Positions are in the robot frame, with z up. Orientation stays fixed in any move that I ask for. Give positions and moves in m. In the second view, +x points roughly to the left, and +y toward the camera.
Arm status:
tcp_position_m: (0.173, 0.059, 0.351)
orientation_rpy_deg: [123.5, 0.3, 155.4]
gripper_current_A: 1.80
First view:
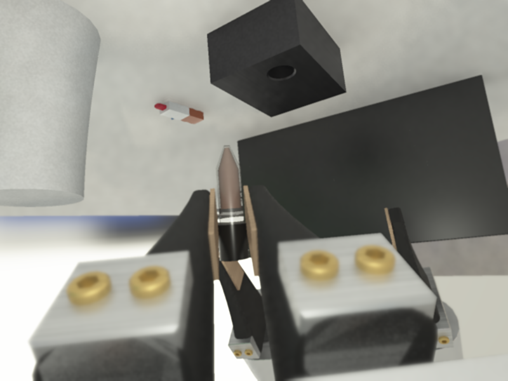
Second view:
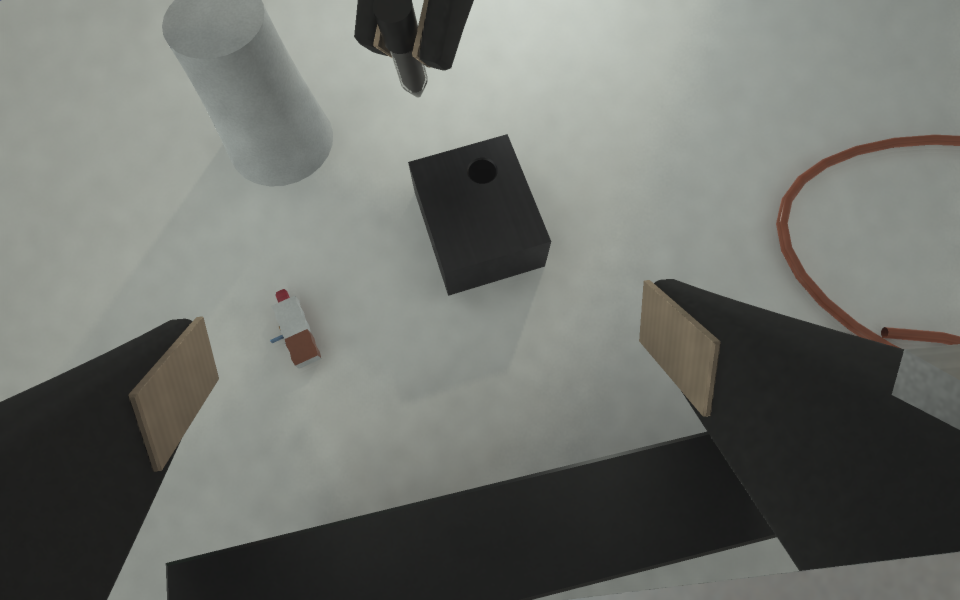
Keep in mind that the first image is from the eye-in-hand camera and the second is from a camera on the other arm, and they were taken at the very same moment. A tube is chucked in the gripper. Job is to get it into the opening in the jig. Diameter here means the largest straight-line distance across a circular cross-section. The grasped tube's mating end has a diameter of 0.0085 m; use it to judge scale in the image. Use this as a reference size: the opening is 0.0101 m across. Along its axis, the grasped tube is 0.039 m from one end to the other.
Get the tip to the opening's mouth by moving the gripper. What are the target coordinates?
(0.154, 0.071, 0.323)
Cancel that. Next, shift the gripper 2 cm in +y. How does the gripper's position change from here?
(0.000, 0.020, 0.000)
